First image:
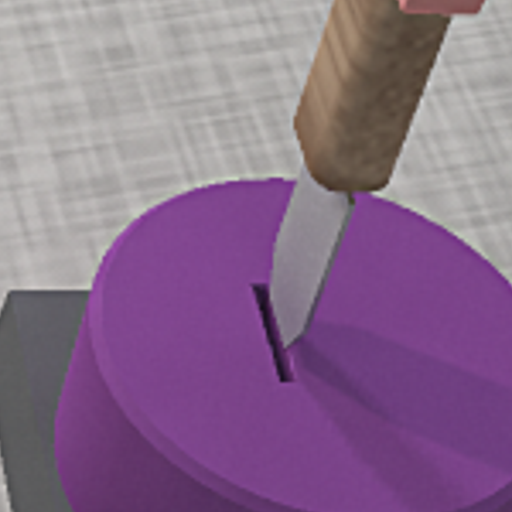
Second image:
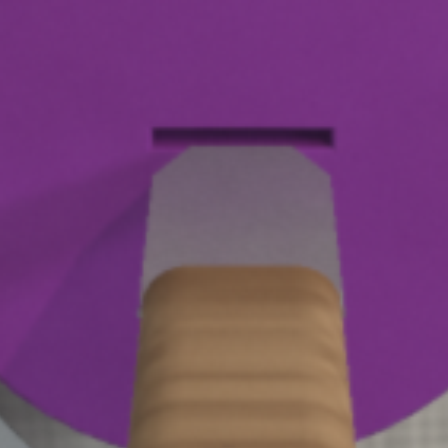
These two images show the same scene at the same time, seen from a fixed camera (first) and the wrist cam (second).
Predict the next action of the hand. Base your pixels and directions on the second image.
It's lined up and straight, so slide it straight in.
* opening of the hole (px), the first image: [274, 332]
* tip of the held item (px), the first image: [278, 322]
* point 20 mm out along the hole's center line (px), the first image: [306, 245]
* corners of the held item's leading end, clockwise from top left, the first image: [269, 296], [272, 296], [287, 349], [284, 349]
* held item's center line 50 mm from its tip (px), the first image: [362, 90]
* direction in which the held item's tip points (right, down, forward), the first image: [-0.17, 0.66, 0.73]
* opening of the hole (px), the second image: [241, 139]
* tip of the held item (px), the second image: [241, 148]
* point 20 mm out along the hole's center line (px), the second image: [241, 221]
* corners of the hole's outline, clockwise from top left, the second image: [150, 129], [332, 129], [331, 149], [151, 149]
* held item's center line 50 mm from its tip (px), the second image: [241, 396]
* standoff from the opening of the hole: 2.4 mm
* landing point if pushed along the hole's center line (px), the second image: [241, 139]
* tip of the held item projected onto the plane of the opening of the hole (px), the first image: [274, 332]
